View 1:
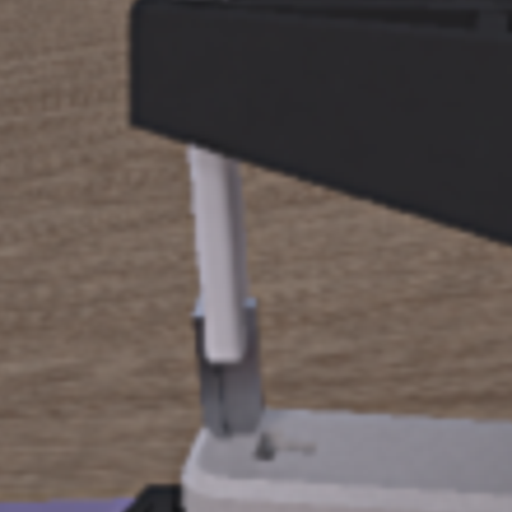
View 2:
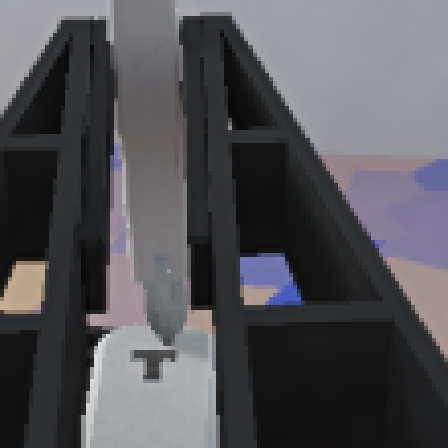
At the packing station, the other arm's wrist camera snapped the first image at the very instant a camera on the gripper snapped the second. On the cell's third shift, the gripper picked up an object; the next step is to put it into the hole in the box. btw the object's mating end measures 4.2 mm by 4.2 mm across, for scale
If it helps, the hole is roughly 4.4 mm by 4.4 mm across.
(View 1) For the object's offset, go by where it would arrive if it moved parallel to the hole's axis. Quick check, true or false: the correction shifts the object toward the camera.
True
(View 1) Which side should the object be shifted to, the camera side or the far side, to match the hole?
The camera side, 2 mm.
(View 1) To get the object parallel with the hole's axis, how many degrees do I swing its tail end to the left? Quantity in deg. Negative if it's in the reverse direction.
-1
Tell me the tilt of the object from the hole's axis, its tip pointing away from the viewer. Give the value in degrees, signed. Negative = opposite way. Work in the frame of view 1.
2
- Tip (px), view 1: [237, 432]
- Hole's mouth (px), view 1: [286, 446]
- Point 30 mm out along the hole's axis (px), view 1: [267, 46]
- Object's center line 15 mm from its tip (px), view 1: [222, 251]
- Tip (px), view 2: [168, 337]
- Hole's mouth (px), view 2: [153, 365]
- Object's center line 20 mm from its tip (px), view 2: [155, 167]
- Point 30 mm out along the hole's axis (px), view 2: [144, 96]
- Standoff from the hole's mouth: 0 mm
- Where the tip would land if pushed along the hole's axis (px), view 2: [168, 339]
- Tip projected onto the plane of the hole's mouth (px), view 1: [237, 434]
